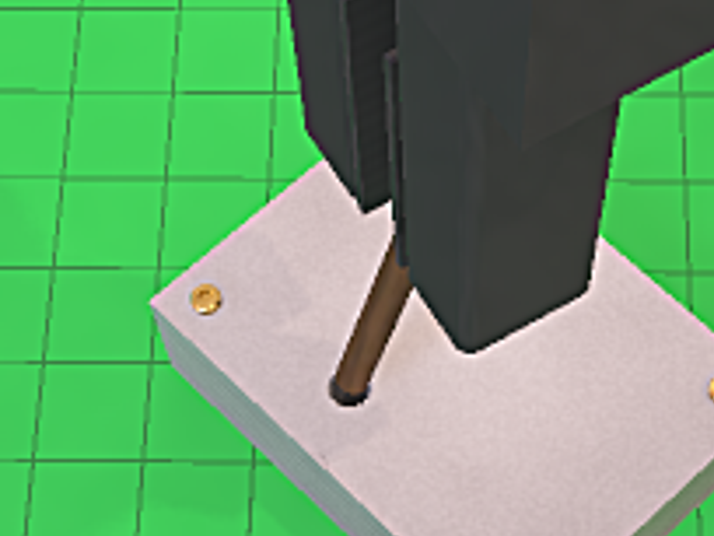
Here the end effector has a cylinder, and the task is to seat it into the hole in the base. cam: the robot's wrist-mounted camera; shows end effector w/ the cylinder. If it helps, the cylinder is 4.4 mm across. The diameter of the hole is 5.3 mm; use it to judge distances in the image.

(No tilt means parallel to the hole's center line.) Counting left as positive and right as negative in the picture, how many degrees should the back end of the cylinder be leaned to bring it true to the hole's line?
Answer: 18°
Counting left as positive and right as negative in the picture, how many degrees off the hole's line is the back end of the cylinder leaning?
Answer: -18°
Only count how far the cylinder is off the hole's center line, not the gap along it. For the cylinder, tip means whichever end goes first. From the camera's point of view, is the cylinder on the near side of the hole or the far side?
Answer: The near side.
